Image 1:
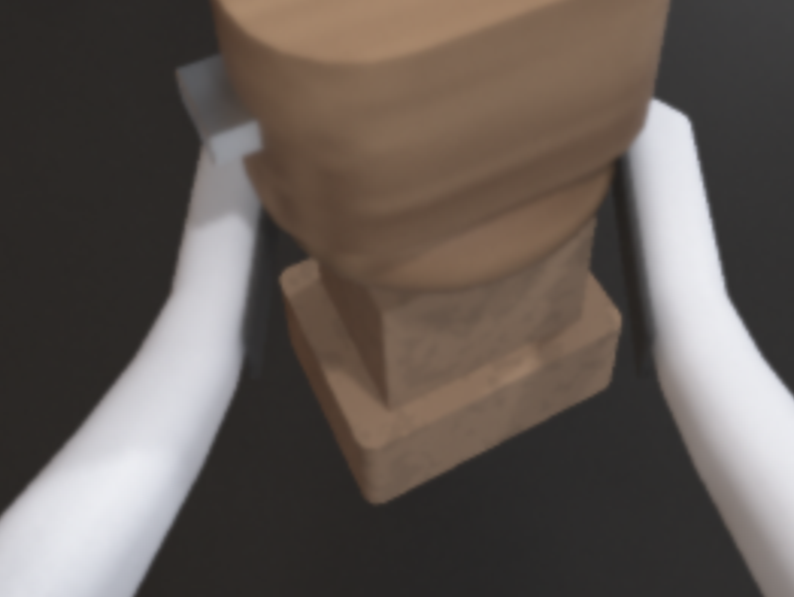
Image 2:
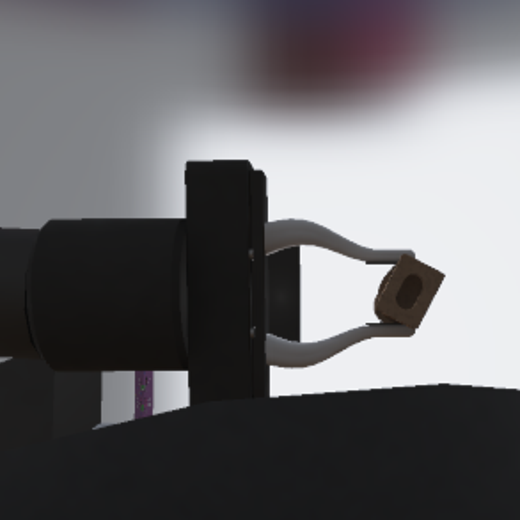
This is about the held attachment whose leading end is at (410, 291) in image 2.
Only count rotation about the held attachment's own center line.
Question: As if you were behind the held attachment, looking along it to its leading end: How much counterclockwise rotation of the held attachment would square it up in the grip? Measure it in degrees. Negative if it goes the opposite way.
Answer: -28

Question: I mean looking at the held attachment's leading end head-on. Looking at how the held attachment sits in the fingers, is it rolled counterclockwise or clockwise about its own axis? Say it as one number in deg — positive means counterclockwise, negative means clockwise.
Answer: -28

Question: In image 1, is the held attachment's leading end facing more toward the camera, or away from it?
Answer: away

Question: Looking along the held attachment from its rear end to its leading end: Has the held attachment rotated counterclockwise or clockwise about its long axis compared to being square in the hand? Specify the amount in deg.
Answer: counterclockwise, 28°
